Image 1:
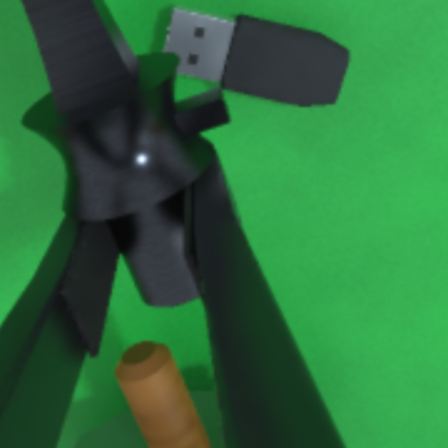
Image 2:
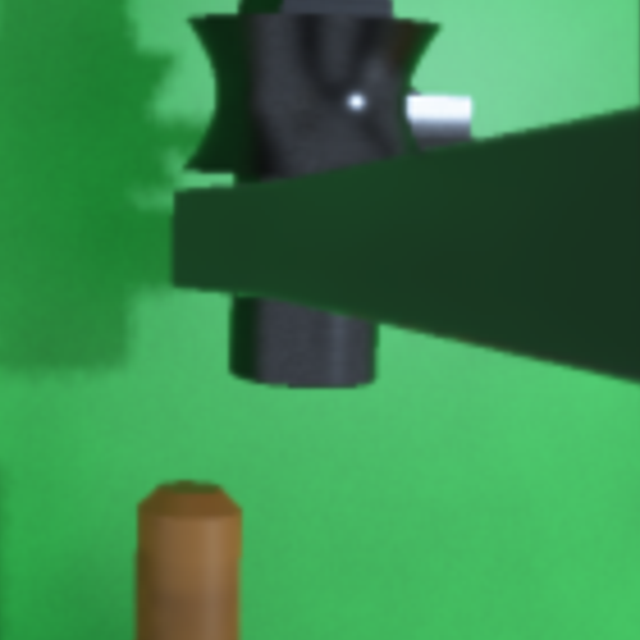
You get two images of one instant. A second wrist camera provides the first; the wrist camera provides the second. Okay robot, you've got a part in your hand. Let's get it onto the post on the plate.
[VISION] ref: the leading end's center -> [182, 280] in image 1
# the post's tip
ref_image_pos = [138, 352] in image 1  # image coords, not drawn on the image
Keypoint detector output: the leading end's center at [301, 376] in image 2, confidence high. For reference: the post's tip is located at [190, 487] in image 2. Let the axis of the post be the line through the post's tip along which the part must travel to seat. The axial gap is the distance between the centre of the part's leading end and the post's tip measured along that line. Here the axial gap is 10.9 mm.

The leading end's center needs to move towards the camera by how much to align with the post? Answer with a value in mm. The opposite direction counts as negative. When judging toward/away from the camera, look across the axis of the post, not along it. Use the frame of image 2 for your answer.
+5.1

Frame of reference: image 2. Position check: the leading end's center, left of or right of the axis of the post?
Right

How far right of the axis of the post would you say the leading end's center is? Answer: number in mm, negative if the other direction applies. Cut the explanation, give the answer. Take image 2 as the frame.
+11.3

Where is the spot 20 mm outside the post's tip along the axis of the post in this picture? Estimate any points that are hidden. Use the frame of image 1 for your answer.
[96, 258]

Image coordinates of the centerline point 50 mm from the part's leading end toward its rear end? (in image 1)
[68, 12]

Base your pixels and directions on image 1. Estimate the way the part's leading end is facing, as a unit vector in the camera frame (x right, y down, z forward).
[0.35, 0.88, 0.33]

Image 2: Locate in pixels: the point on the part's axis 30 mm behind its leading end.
[311, 90]

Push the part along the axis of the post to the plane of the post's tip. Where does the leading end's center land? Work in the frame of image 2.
[299, 482]

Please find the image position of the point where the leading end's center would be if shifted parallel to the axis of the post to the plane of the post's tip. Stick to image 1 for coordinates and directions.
[203, 332]
